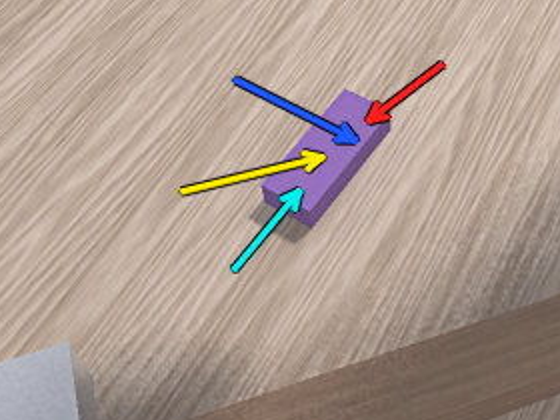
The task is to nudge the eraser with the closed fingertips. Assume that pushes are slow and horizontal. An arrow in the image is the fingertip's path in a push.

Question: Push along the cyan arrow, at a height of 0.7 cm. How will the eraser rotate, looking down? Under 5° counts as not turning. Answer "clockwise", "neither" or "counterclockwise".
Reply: neither
